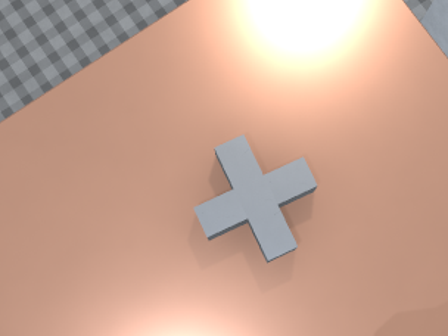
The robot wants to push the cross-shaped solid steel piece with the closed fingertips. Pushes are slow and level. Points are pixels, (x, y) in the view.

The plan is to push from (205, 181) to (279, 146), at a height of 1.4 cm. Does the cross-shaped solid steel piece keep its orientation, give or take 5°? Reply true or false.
false
